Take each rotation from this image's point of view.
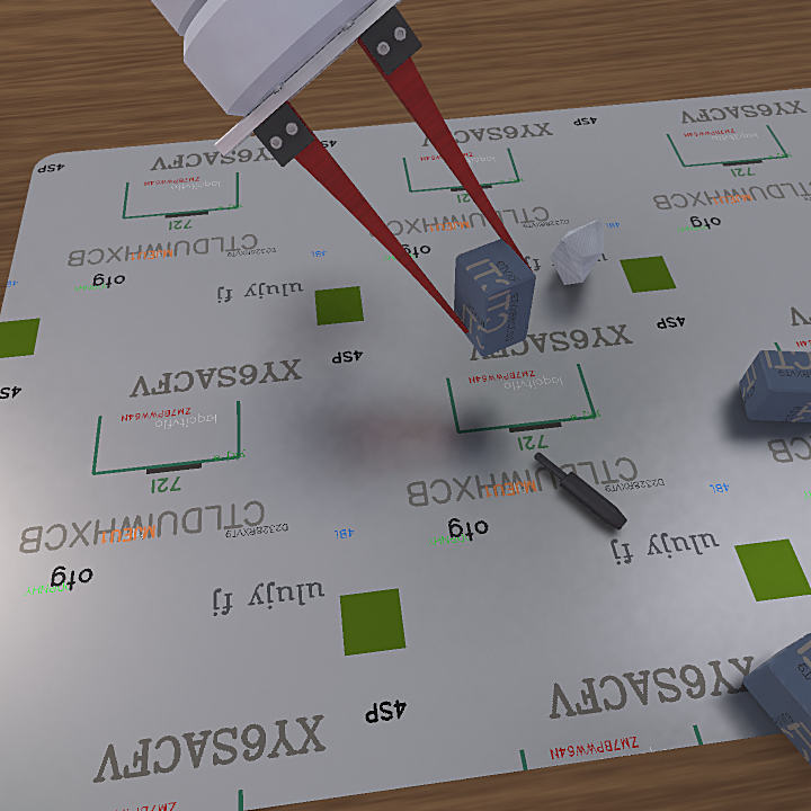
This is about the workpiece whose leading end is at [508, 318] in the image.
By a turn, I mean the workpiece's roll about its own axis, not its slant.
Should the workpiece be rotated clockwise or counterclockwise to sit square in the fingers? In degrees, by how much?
27.5° counterclockwise
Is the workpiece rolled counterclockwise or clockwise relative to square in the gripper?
clockwise
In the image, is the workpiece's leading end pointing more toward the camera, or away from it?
toward
